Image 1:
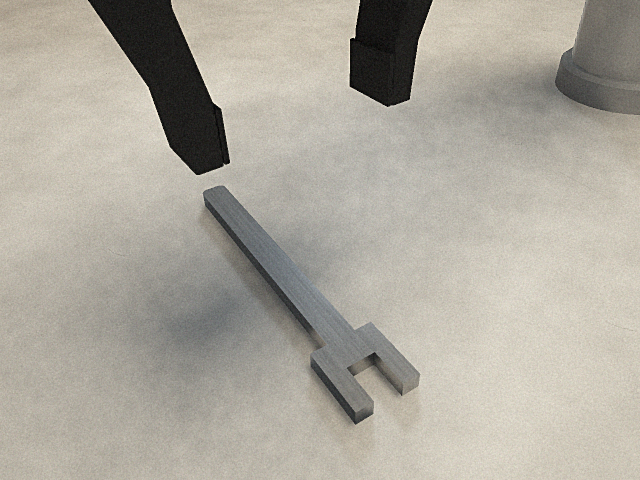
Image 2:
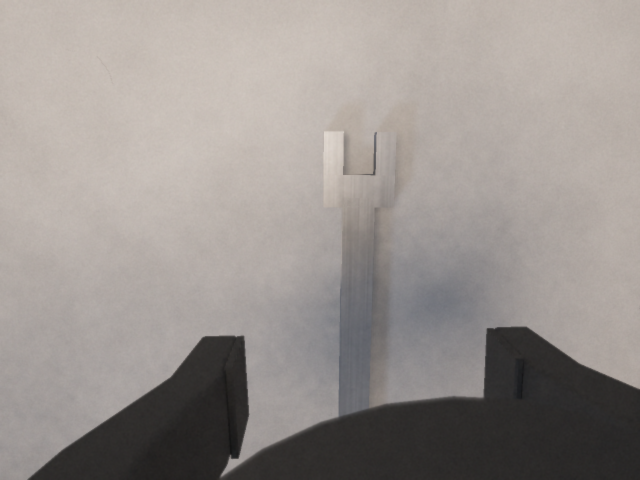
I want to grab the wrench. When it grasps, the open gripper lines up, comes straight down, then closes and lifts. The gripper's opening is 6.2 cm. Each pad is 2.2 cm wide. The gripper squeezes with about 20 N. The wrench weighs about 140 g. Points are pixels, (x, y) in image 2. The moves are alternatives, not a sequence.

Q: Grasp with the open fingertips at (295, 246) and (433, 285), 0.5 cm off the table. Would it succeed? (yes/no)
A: yes

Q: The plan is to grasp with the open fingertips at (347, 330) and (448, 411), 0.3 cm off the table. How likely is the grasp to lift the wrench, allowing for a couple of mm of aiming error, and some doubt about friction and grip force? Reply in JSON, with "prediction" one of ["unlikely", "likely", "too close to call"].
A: {"prediction": "unlikely"}

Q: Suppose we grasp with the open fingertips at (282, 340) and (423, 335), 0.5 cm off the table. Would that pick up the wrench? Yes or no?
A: Yes

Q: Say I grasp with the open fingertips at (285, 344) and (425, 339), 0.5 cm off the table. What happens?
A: It's held firmly, and lifts cleanly.

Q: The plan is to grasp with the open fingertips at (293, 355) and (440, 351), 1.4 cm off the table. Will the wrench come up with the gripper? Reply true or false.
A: false

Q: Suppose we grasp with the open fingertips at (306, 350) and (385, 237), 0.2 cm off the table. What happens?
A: A finger hits the wrench on the way in.

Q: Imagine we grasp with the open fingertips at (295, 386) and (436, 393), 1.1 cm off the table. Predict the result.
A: The fingers miss it, and close on air.
